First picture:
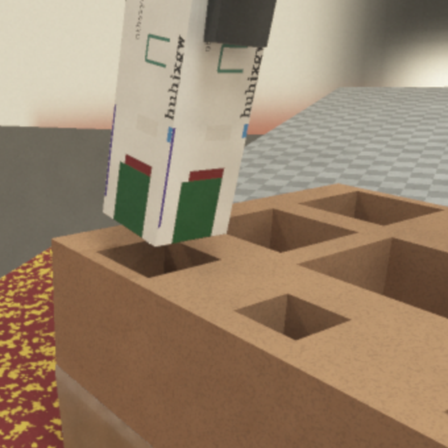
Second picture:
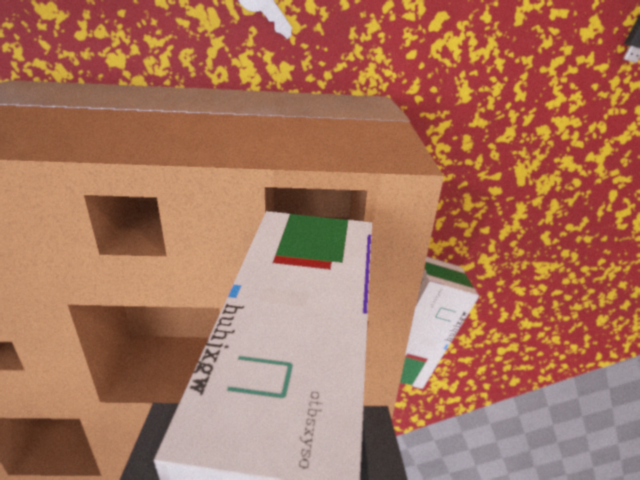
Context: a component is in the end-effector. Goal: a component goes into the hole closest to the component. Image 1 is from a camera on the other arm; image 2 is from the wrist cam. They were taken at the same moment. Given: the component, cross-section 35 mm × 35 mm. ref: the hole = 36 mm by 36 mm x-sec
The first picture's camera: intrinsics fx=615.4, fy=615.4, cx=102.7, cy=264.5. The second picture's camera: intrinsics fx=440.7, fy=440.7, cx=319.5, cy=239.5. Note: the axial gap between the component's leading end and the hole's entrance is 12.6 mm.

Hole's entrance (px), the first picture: (157, 255)
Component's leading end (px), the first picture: (163, 223)
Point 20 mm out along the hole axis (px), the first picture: (158, 206)
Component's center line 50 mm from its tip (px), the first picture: (183, 94)
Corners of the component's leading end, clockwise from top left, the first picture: (102, 212), (170, 203), (226, 234), (154, 247)
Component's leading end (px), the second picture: (316, 259)
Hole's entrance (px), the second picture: (314, 232)
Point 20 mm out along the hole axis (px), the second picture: (314, 263)
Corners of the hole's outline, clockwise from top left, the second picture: (264, 186), (367, 190), (357, 273), (266, 270)
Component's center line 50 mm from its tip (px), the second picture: (291, 374)
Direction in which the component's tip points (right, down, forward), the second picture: [0.12, -0.55, 0.83]
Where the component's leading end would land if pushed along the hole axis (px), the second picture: (315, 240)
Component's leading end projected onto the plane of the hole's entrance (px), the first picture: (162, 253)
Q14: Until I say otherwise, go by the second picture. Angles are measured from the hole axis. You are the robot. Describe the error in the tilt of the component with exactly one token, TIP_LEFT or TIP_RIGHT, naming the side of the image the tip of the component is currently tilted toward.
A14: TIP_RIGHT
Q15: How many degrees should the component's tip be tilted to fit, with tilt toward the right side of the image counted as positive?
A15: -8°
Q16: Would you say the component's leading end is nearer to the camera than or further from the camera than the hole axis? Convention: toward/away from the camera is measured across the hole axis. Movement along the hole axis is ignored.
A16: Further
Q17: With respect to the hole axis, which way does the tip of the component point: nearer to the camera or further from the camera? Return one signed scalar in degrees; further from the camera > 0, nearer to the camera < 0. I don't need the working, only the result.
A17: -2
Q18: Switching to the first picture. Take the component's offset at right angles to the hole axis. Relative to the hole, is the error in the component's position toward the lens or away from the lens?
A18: Away from the lens
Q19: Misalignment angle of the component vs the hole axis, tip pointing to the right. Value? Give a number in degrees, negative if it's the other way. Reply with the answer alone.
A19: -7
